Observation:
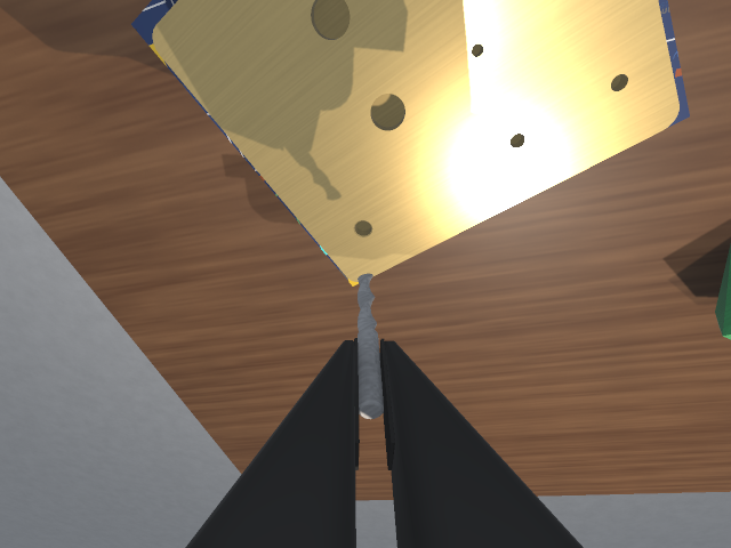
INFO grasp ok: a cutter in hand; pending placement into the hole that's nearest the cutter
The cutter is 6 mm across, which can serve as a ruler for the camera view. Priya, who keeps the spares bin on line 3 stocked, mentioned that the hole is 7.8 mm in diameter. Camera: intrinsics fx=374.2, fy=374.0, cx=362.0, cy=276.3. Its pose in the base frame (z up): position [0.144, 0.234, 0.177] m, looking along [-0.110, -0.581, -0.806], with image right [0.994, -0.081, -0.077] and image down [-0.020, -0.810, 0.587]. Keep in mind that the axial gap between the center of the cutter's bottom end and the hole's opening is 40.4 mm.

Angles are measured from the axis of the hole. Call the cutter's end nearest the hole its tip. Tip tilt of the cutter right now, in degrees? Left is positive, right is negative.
+4°
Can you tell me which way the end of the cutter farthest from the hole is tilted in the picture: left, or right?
Right
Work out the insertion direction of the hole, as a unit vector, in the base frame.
[0.00, 0.00, -1.00]
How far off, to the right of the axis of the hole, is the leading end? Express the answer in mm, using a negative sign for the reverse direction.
4
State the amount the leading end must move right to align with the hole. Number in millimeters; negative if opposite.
-4
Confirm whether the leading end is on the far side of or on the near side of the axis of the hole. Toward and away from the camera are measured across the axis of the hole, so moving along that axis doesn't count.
near side
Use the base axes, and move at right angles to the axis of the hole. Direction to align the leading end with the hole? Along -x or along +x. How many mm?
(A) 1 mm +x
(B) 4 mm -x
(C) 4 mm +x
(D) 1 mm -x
B
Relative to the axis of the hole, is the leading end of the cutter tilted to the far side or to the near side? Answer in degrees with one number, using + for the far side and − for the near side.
7
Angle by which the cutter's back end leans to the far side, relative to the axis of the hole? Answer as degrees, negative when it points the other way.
-7
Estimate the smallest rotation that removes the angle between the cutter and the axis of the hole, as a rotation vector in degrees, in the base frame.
[6, -6, 0]
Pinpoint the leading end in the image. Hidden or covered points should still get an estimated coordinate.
x=365, y=277
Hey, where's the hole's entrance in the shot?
x=363, y=228
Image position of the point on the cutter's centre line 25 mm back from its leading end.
x=367, y=316
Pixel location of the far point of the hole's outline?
x=362, y=236
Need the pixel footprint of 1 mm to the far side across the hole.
1.9
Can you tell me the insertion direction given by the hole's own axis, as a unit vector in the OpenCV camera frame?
[0.08, -0.59, 0.81]
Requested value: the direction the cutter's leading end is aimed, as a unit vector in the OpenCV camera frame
[-0.01, -0.49, 0.87]
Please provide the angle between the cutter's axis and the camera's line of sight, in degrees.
29 degrees
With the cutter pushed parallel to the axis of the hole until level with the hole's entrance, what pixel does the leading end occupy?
x=371, y=225
